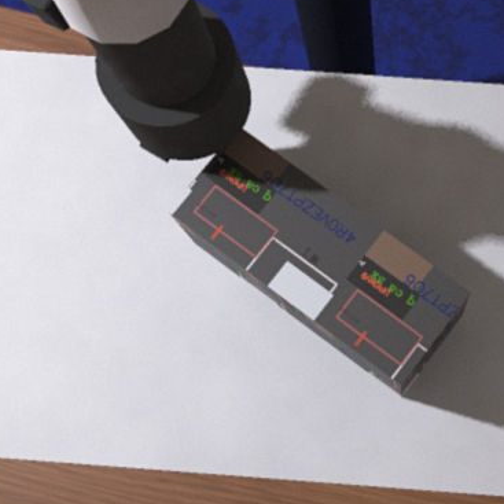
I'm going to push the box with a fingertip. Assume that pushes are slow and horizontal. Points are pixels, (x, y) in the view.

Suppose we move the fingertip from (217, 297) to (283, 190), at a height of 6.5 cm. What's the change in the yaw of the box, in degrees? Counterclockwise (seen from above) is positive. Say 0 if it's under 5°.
-34
